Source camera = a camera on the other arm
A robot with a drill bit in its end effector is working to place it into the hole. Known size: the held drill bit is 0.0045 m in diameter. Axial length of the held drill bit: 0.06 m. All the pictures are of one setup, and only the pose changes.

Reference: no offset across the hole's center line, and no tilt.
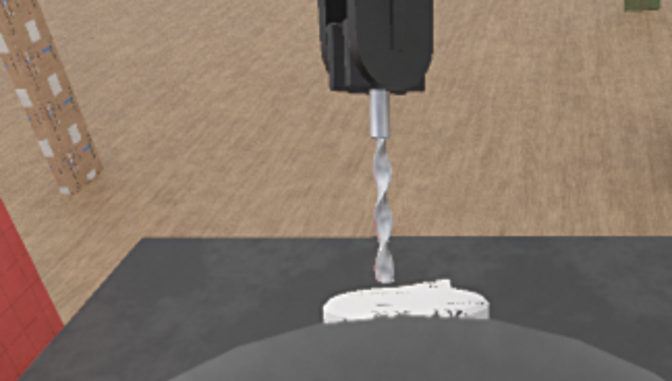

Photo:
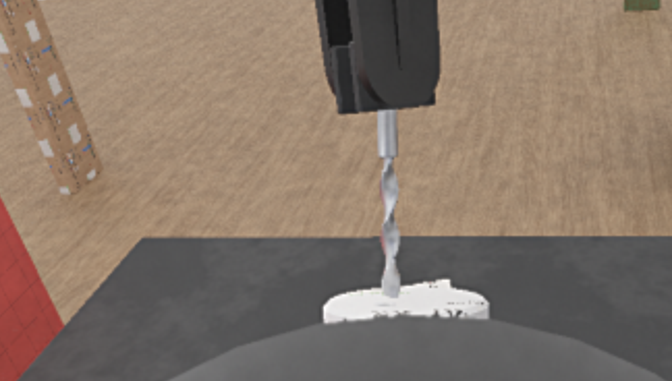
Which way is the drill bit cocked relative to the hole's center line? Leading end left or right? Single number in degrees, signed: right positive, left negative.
0
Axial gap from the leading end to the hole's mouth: 1.4 mm

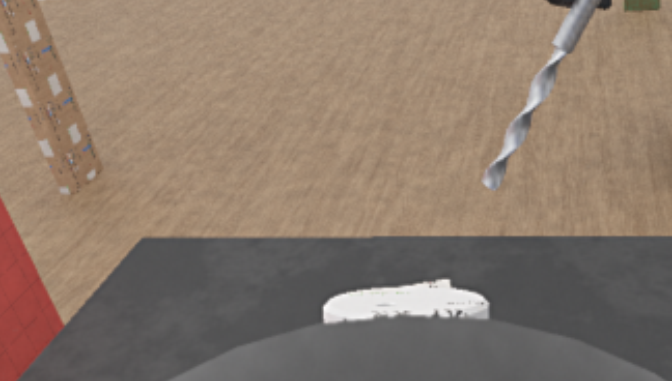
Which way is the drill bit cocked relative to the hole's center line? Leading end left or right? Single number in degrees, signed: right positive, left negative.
-26
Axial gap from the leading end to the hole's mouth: 27.2 mm

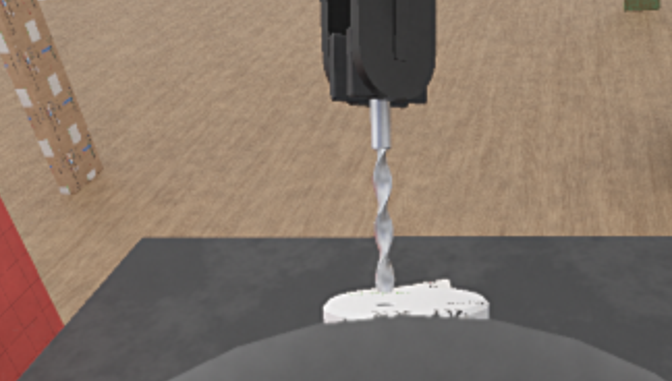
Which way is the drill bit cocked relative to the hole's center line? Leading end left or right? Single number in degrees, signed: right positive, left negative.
0
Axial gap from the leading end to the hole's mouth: 3.0 mm

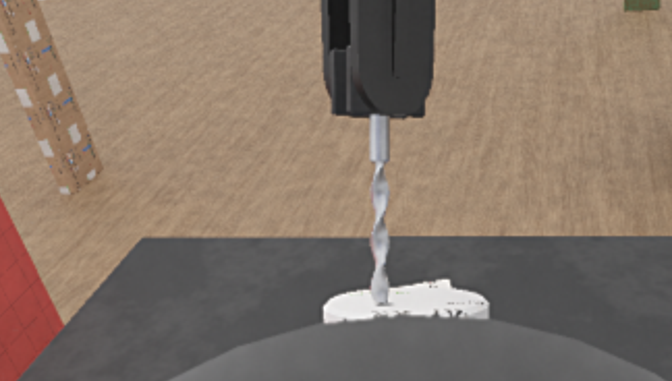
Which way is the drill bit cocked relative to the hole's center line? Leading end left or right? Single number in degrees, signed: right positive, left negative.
-2
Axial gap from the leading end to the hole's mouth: 0.2 mm

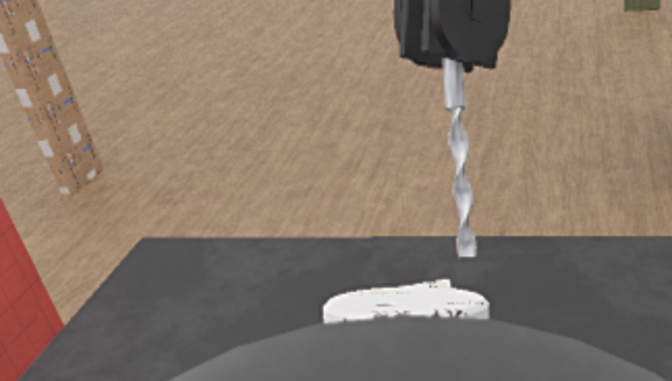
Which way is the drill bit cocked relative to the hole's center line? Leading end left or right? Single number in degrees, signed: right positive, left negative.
3
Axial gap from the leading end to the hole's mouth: 11.5 mm

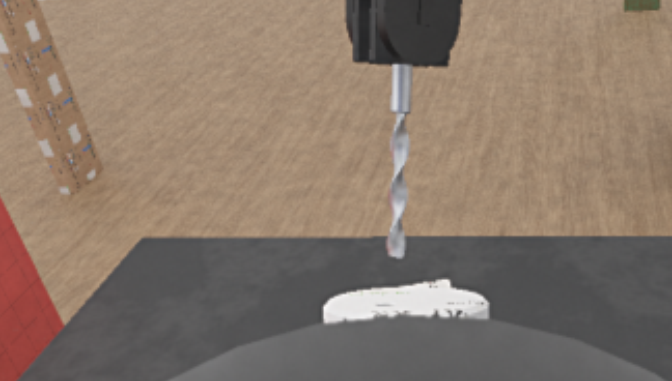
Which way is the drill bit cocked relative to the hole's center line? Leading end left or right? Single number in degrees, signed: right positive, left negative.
-3
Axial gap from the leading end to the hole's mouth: 11.1 mm

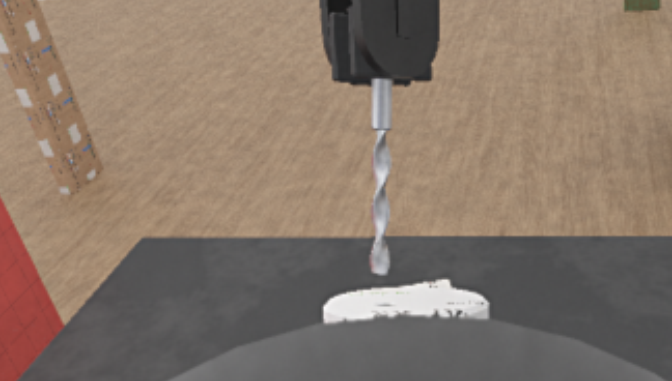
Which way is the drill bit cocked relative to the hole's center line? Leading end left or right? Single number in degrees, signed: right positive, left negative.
-2
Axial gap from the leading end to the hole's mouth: 7.4 mm
